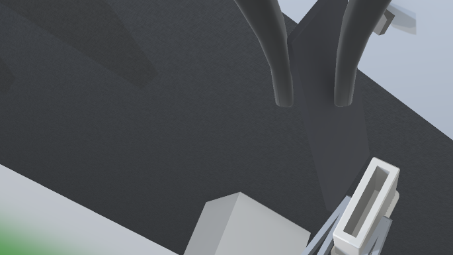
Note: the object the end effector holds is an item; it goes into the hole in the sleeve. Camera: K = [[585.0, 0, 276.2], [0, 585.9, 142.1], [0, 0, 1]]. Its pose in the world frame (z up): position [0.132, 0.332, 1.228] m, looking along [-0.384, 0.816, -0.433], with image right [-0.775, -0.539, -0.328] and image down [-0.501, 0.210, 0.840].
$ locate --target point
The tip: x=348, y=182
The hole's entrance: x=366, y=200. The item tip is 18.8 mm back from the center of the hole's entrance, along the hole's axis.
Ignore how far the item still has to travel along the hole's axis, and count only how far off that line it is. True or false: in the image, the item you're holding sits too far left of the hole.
True

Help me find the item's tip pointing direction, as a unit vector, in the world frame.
[-0.76, 0.63, 0.14]

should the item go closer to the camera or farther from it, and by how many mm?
farther from the camera, 0.8 mm

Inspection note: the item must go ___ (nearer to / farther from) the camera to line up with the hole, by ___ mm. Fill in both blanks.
Farther from, 0.8 mm

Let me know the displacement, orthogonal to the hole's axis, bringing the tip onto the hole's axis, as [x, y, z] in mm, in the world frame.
[-3.5, -3.2, -2.0]

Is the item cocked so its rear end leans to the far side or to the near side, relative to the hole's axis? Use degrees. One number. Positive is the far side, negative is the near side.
16

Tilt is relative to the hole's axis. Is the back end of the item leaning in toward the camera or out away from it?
away

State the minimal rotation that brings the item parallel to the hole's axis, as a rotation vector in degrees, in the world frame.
[-10, -10, -10]

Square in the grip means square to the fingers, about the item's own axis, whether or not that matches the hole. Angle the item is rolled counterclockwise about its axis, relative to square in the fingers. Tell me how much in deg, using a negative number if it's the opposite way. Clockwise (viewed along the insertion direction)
-31

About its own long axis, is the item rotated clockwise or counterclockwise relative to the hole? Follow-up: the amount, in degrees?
1 degree clockwise

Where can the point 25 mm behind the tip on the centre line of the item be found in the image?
x=336, y=120

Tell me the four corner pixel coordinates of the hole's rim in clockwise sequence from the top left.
x=377, y=165, x=390, y=171, x=356, y=237, x=342, y=231

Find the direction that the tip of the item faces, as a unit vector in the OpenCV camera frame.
[0.21, 0.63, 0.75]

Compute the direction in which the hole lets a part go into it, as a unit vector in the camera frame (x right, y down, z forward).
[0.12, 0.39, 0.91]

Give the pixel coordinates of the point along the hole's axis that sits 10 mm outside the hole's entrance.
x=367, y=190

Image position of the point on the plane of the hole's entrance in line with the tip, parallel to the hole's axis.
x=349, y=202

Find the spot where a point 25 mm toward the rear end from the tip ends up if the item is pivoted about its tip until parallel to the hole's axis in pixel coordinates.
x=347, y=146
